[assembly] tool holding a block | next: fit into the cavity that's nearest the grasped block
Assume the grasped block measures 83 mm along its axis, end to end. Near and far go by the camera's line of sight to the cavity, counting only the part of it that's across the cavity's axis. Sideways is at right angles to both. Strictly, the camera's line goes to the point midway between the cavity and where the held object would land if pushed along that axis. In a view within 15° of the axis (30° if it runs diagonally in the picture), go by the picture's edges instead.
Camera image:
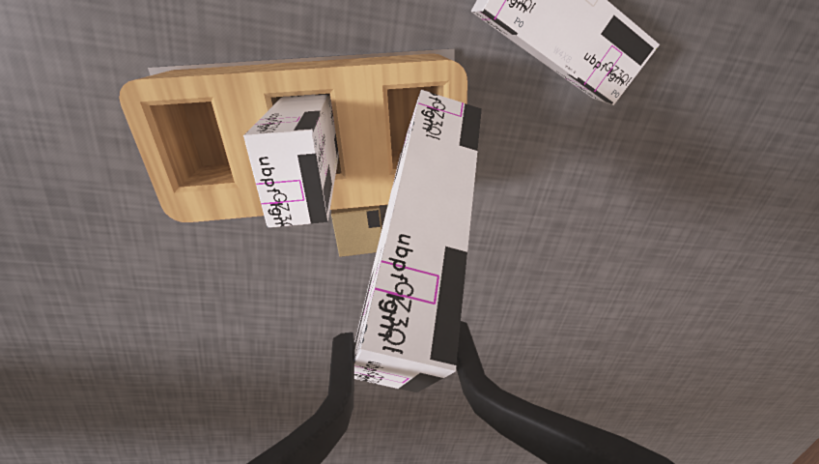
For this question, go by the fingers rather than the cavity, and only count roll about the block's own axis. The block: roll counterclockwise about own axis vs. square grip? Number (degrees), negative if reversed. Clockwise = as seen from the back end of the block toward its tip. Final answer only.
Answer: -13
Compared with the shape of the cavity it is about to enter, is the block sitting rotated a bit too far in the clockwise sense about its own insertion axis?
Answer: Yes
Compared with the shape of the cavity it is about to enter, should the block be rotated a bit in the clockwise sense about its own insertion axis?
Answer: No
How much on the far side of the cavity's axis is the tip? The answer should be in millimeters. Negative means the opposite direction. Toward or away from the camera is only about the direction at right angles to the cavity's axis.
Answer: -5.8
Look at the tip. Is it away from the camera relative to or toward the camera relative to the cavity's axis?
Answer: toward
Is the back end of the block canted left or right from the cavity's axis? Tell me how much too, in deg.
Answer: 28° left
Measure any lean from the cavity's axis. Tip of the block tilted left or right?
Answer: Right
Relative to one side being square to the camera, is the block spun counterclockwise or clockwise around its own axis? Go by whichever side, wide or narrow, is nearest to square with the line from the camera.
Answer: clockwise
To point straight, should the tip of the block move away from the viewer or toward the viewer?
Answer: away
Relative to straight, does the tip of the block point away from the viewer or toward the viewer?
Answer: toward
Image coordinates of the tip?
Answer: (437, 133)
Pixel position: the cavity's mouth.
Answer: (417, 130)
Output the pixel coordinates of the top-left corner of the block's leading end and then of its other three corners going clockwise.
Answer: (421, 89), (481, 108), (450, 169), (400, 154)
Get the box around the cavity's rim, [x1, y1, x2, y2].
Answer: [387, 86, 445, 170]
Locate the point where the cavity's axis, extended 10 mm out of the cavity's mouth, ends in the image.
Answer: (420, 136)
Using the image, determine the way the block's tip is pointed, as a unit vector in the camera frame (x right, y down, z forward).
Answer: [0.16, -0.83, 0.53]
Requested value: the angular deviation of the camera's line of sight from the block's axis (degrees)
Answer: 43
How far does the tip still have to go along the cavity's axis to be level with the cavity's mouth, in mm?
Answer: 37.2 mm
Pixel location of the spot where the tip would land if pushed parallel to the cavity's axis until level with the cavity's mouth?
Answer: (422, 111)
